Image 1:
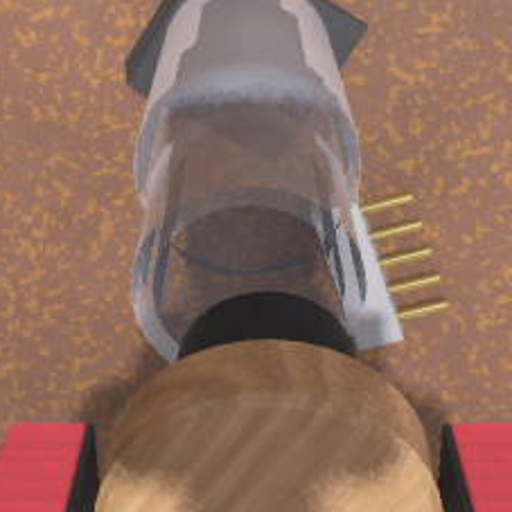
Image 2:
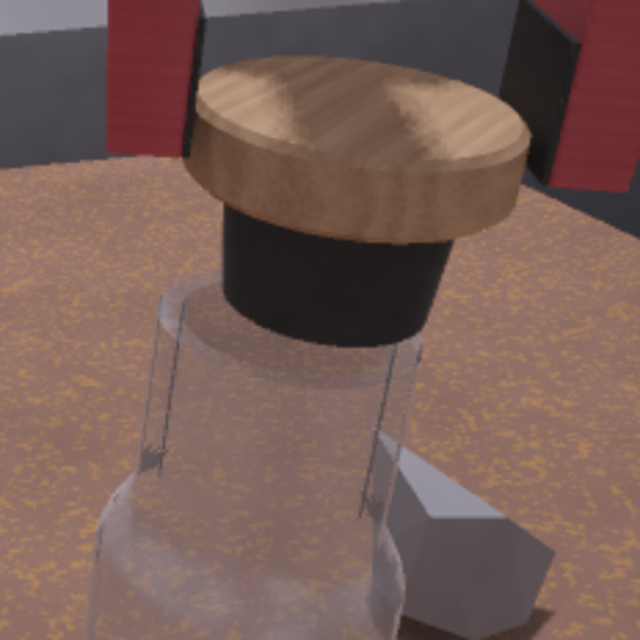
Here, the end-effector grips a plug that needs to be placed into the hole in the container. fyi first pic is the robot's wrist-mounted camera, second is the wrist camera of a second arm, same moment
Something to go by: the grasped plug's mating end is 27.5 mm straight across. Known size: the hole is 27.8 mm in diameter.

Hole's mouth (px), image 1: [248, 290]
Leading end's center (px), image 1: [266, 366]
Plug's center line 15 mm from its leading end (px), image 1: [267, 458]
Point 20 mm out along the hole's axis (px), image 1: [249, 395]
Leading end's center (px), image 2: [323, 298]
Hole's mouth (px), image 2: [287, 324]
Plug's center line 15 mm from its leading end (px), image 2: [342, 186]
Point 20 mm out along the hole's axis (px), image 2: [312, 181]
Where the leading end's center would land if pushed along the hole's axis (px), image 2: [313, 350]
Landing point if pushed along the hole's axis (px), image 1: [265, 330]
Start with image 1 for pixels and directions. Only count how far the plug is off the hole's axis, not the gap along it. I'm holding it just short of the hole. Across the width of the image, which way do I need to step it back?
To the left.
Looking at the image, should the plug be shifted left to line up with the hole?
Yes
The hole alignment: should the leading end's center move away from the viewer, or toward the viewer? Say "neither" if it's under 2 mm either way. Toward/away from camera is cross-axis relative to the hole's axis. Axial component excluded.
Toward
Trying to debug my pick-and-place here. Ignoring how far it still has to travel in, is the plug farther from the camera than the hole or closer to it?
Farther
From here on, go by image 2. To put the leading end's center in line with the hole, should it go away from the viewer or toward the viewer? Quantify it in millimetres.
6.2 mm away
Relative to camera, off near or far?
Near
